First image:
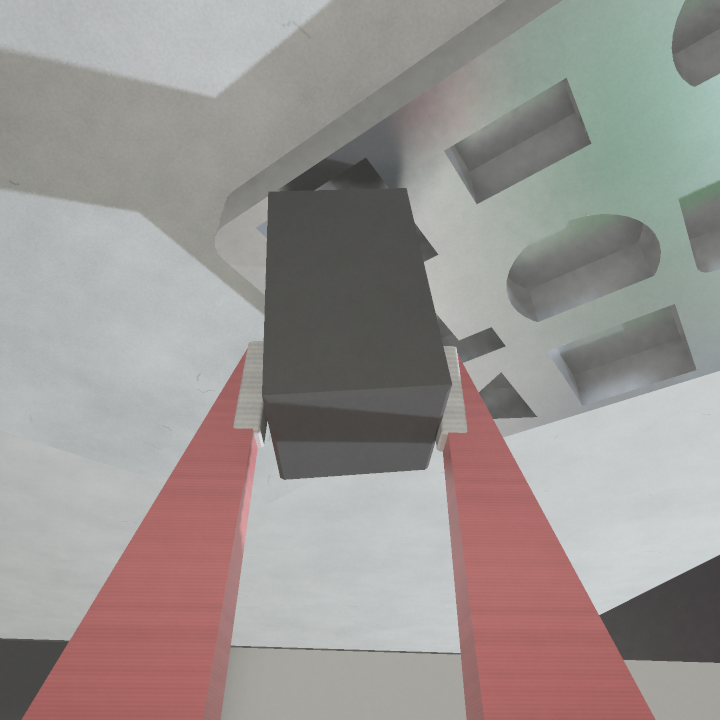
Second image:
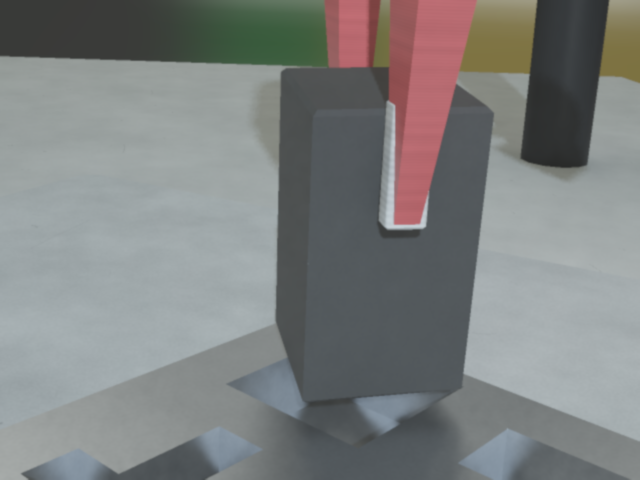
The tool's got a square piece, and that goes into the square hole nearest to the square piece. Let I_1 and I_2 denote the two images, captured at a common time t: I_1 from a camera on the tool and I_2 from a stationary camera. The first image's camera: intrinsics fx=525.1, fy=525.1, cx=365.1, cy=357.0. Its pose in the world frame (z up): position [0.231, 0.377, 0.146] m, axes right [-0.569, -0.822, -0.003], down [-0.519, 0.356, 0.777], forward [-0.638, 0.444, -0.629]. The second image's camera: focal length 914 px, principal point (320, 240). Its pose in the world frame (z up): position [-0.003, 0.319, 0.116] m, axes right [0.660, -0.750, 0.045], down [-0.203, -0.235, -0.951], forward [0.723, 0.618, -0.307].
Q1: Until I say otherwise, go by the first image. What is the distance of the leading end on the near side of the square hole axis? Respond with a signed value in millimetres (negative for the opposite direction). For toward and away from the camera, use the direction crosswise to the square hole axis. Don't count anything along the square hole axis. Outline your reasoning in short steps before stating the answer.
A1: The first image: leading end at (338, 241), square hole at (349, 241)
The second image: leading end at (363, 356), square hole at (345, 385)
Let g be the gap along the axis, d the offset away from the first image's camera, and s the offset to the right in the first image
s ≈ -3.3 mm
In the first image it looks 0.0 mm out along the axis: 0.62 g + 0.78 d + 0.01 s = 0.0
In the second image it looks 7.1 mm out along the axis: 0.89 g - 0.1 d - 0.44 s = 7.1
Solving: g = 5.8 mm, d = -4.6 mm
Final answer: 4.6

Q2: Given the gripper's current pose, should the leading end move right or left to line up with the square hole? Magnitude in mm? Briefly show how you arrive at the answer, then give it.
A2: Leading end at (338, 241), square hole at (349, 241)
Gap along the axis ≈ 5.8 mm
Pushed straight in, it lands at (339, 228)
Its miss has a component of 10.9 px left
Scale that way ≈ 3.33 px/mm
Offset = 10.9 / 3.33 = 3.3 mm
Final answer: right, 3.3 mm

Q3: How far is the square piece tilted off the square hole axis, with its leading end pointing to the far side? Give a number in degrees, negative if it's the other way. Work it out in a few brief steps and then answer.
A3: Leading end at (338, 241)
50 mm back along its center line: (351, 382)
If it were straight, that would be at (330, 379)
The difference has a component of 3.1 px to the far side
At about 2.56 px/mm, that's 3.1 / 2.56 = 1.2 mm
Its rear end leans asin(1.2 / 50) = 1° that way, so its leading end points to the near side
Final answer: -1

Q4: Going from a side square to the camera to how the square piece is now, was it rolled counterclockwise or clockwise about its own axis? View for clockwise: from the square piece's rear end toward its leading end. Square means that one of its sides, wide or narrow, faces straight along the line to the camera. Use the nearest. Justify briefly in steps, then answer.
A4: Across its leading end, its midline runs from (279, 243) to (396, 239)
Square to the camera, that would run from (279, 246) to (396, 236)
So it's rolled about 4° clockwise
Final answer: clockwise
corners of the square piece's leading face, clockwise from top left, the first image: (272, 192), (401, 189), (392, 281), (284, 285)
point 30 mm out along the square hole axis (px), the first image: (346, 312)
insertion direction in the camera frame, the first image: [0.00, -0.78, 0.63]
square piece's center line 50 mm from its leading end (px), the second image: (376, 155)
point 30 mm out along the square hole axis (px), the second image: (352, 265)
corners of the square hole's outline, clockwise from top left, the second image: (225, 384), (336, 336), (463, 386), (358, 448)
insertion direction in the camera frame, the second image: [-0.04, 0.95, 0.31]
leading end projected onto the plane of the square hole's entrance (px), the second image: (361, 378)
